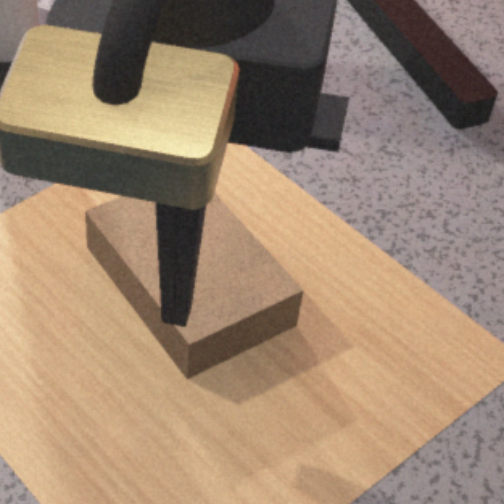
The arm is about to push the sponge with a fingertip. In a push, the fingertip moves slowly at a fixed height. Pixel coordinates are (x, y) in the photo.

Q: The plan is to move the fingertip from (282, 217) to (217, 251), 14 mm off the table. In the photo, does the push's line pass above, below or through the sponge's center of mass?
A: Through it

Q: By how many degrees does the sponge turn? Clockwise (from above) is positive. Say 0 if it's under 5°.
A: 0
